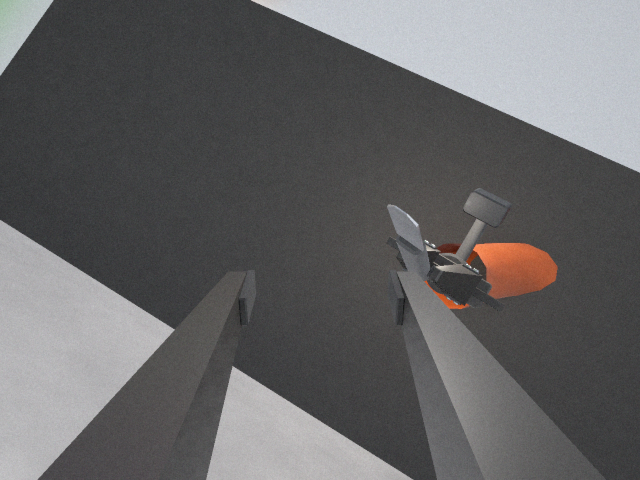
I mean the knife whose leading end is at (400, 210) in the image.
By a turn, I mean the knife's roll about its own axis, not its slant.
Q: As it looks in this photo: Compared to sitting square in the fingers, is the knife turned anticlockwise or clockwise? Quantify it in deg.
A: 5° clockwise
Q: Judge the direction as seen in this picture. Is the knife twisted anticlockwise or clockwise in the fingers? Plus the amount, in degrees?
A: 5° clockwise
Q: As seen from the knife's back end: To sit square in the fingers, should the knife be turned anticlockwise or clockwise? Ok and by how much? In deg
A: 5° clockwise
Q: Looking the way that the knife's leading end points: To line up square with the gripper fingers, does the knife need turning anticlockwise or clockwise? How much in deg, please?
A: 5° clockwise
